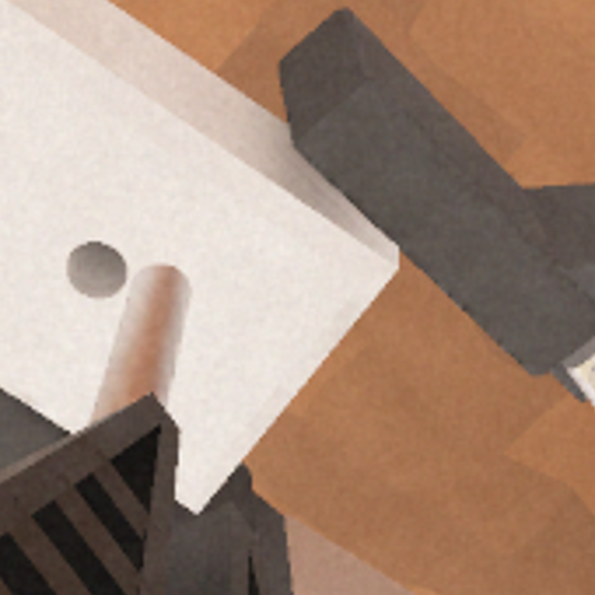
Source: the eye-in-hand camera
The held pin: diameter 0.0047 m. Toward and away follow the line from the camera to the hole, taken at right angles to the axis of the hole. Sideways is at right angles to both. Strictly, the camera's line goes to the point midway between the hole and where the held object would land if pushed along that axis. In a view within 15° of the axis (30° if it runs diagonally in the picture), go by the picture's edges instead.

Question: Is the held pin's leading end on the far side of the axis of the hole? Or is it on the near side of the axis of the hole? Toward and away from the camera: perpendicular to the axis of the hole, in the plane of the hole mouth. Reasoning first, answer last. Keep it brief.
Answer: Tip at (162, 288), hole at (96, 270)
Gap along the axis ≈ 10.2 mm
Pushed straight in, it lands at (182, 235)
Its miss has a component of 66.7 px to the near side
Scale that way ≈ 10.9 px/mm
Offset = 66.7 / 10.9 = 6.1 mm
Answer: Near side
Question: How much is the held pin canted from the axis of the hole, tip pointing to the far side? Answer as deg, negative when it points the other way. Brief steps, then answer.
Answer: Tip at (162, 288)
10 mm back along its center line: (141, 365)
If it were straight, that would be at (138, 350)
The difference has a component of 12.8 px to the far side
At about 12.84 px/mm, that's 12.8 / 12.84 = 1.0 mm
Its rear end leans asin(1.0 / 10) = 6° that way, so its tip points to the near side
Answer: -6
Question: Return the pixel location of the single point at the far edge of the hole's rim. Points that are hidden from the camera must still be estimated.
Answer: (85, 296)
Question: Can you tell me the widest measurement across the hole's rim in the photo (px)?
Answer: 63 px
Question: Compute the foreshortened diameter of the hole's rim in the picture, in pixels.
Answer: 56 px
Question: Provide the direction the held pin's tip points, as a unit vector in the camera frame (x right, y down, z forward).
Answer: [0.06, -0.43, 0.90]
